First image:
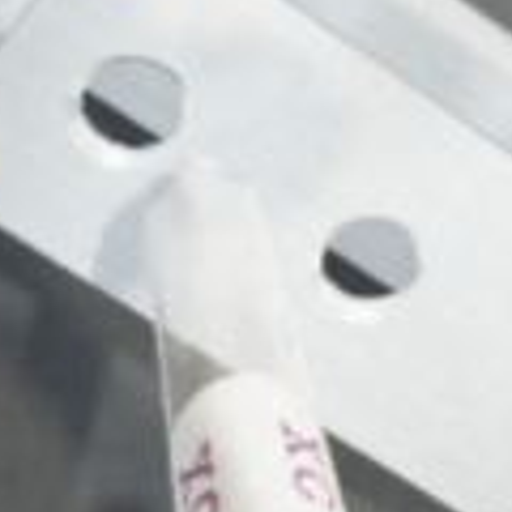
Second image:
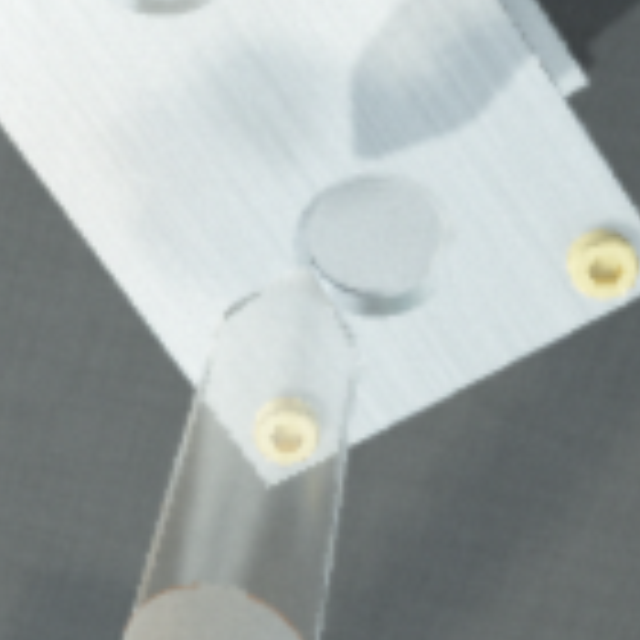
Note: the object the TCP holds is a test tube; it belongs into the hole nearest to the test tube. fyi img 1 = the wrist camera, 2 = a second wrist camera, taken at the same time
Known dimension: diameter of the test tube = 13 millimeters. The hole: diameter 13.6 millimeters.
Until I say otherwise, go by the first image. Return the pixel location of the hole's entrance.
(130, 112)

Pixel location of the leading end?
(192, 168)

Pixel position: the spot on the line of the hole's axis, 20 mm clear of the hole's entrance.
(111, 203)

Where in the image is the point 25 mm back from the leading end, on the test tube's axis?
(216, 289)

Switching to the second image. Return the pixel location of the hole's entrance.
(375, 245)

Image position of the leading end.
(301, 282)

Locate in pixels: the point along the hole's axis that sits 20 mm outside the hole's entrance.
(396, 365)

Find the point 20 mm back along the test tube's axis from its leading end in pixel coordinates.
(272, 415)

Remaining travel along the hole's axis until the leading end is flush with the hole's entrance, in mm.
12 mm

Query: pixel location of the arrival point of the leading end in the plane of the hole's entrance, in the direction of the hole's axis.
(294, 214)

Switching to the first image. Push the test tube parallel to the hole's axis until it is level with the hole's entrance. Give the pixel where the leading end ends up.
(199, 115)

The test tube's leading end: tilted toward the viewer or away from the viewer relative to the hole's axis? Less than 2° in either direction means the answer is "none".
Away

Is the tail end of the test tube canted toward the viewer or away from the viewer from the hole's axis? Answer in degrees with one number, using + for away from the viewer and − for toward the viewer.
-5

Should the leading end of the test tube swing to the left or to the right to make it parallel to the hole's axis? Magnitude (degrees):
8° right

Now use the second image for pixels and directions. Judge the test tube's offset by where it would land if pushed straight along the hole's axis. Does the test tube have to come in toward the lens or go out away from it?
out

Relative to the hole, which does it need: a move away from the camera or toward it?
away
